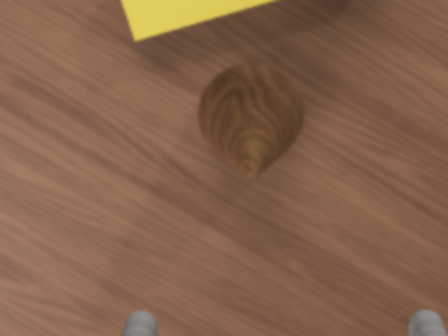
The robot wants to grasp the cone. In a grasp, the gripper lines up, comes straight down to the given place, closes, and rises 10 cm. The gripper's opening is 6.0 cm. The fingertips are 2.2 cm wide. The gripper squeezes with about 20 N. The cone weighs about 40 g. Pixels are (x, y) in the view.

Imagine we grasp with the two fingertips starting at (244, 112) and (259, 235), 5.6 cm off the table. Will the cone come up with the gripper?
Yes
